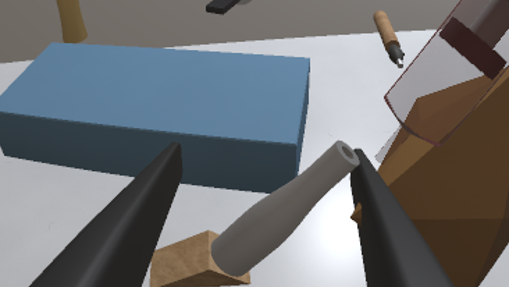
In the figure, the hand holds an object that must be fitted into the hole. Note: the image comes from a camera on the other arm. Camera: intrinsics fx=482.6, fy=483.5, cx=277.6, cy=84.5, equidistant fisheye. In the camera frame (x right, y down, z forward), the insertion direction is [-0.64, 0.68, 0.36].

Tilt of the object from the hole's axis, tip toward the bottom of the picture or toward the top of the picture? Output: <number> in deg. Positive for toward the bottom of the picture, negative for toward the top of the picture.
6
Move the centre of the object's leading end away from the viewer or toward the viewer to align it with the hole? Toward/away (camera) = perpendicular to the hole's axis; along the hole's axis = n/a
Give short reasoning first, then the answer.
Tip at [378, 160], hole at [347, 152]
Gap along the axis ≈ 9.5 mm
Pushed straight in, it lands at [354, 181]
Its miss has a component of 14.6 px toward the viewer
Scale that way ≈ 1.29 px/mm
Offset = 14.6 / 1.29 = 11.3 mm
Final answer: away
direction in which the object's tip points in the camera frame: [-0.57, 0.76, 0.31]
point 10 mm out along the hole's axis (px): [371, 130]
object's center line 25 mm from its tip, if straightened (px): [446, 97]
